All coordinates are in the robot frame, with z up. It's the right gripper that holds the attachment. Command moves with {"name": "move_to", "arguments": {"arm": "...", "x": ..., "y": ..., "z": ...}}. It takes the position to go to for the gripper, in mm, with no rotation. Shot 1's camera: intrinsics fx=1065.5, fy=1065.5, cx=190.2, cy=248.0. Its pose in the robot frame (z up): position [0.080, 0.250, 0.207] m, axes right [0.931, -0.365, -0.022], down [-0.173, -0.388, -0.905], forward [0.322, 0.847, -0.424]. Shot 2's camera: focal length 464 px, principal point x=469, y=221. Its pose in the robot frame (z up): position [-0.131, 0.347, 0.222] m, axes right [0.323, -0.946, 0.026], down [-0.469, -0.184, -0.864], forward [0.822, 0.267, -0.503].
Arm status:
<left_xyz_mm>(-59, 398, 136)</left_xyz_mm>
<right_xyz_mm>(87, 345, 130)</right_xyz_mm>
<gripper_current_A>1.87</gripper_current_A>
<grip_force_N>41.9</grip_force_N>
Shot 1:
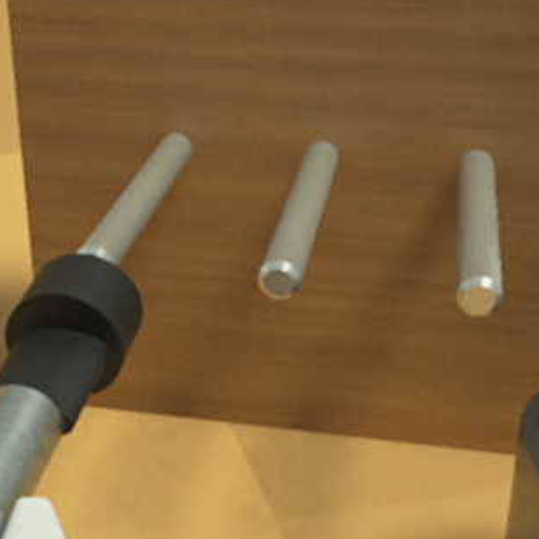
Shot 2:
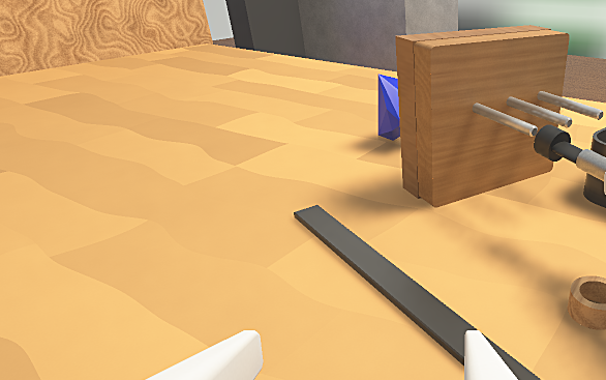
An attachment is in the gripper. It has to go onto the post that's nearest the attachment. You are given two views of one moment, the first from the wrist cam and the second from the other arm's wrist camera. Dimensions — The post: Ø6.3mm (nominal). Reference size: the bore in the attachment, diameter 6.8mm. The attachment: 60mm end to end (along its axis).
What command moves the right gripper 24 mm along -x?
{"name": "move_to", "arguments": {"arm": "right", "x": 63, "y": 345, "z": 130}}
